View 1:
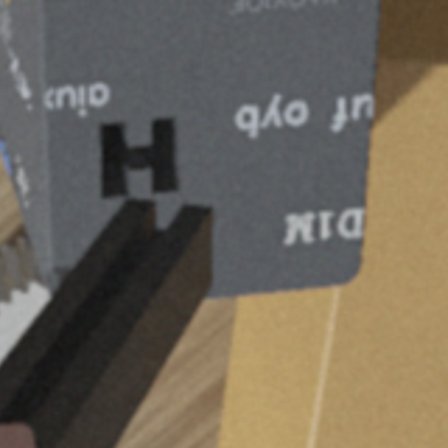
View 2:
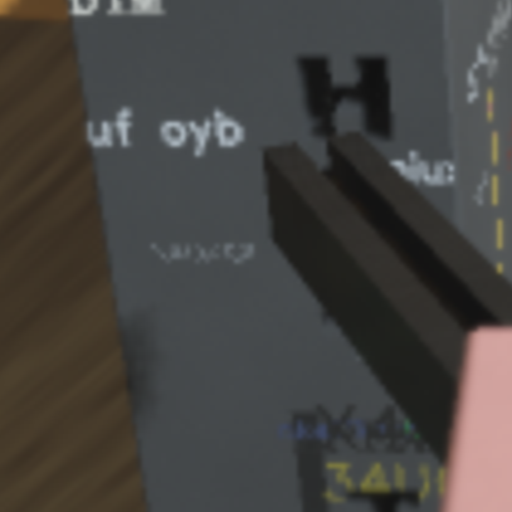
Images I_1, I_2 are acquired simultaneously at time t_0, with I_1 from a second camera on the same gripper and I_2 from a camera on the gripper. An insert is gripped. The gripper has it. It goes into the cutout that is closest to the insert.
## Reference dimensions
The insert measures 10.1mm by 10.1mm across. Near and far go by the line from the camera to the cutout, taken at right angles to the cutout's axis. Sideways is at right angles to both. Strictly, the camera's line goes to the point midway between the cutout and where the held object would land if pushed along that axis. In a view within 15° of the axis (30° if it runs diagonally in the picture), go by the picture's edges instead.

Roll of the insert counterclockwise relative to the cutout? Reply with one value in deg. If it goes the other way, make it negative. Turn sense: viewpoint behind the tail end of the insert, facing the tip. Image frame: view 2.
0
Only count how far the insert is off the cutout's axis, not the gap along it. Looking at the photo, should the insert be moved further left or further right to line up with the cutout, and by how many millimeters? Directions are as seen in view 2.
Further left, 1 mm
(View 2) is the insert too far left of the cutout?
no
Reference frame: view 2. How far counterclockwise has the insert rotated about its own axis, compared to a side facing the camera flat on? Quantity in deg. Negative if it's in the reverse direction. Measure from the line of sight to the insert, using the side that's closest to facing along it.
-32
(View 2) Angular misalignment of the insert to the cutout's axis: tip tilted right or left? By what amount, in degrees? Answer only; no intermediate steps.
Left, 25°
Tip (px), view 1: (169, 242)
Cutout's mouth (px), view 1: (140, 158)
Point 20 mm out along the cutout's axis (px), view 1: (174, 222)
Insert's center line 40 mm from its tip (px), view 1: (49, 418)
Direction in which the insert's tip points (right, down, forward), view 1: [0.39, -0.47, 0.79]
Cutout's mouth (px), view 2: (344, 99)
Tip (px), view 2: (315, 185)
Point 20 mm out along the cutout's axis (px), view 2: (309, 166)
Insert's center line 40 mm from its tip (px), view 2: (460, 352)
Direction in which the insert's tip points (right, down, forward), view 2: [-0.47, -0.37, 0.81]
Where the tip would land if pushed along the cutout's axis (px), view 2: (359, 99)
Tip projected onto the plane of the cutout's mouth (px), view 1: (127, 159)
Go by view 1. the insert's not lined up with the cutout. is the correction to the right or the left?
to the right
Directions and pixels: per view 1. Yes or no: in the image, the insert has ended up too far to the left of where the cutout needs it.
Yes
